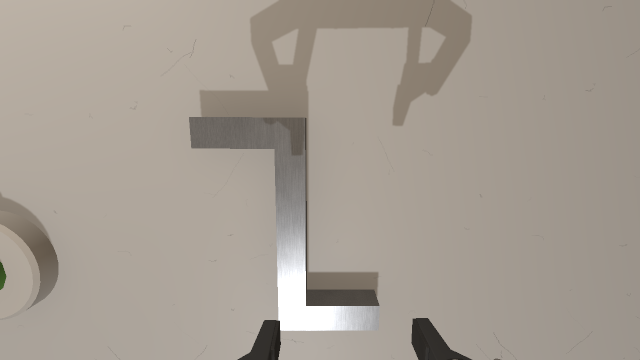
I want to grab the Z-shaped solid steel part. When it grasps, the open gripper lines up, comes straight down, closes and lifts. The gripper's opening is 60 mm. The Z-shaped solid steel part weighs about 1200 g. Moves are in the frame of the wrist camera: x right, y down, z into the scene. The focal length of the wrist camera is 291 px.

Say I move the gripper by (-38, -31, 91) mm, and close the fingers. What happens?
It's held firmly, and lifts cleanly.

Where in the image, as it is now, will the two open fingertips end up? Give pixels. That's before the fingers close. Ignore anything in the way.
(246, 230) and (324, 229)

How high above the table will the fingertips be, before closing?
20 mm
